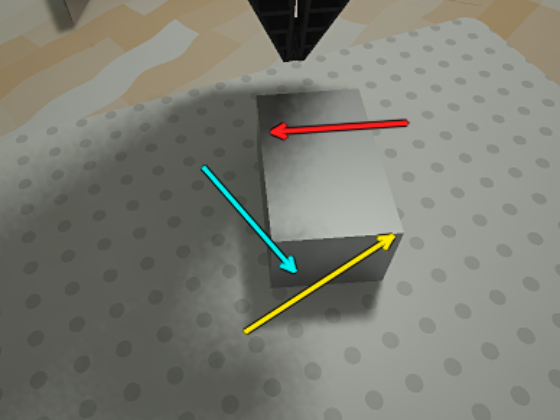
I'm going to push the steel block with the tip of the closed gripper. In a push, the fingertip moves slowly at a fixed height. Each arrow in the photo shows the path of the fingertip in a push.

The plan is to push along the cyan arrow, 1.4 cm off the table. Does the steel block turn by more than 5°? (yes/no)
yes
